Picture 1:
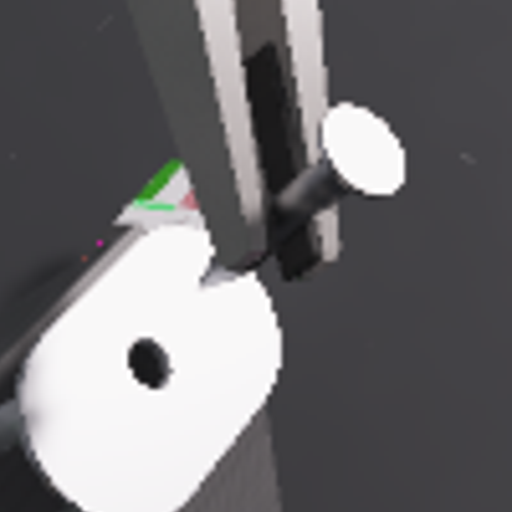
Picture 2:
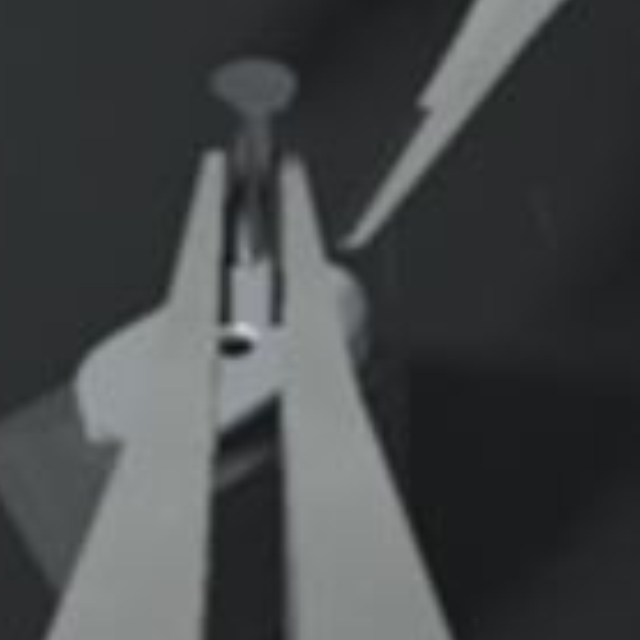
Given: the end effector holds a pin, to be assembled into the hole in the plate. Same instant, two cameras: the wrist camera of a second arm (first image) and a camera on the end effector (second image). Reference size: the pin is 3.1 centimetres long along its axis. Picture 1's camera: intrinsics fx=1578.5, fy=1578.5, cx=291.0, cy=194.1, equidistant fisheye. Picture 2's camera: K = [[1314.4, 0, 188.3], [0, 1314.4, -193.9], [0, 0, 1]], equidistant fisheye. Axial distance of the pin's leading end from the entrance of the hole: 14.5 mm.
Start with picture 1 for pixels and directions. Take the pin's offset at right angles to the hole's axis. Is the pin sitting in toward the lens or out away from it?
in
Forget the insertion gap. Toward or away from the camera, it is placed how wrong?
Too much toward the camera
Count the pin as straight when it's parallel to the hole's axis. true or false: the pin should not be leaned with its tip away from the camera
true
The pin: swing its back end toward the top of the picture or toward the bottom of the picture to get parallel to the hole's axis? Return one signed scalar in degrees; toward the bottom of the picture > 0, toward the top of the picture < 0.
+6.5
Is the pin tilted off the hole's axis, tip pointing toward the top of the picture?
no
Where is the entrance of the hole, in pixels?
[150, 363]
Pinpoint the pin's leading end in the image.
[198, 288]
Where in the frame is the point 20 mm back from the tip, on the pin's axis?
[299, 203]
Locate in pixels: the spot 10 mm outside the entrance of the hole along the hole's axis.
[201, 335]
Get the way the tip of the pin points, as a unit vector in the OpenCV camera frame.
[-0.57, 0.48, 0.67]
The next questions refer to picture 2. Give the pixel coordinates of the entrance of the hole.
[235, 343]
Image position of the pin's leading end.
[250, 277]
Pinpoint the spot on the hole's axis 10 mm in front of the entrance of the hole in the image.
[229, 288]
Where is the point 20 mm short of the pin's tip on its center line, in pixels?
[252, 158]
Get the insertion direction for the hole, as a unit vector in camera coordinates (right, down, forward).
[0.10, 0.96, 0.28]
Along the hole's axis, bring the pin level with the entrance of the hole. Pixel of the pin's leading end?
[259, 358]
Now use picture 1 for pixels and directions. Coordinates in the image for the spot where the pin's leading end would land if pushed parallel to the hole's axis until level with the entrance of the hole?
[124, 332]
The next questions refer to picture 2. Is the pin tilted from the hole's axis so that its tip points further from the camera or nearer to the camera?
further
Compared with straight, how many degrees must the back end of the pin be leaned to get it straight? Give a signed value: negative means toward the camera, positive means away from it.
+4.7°
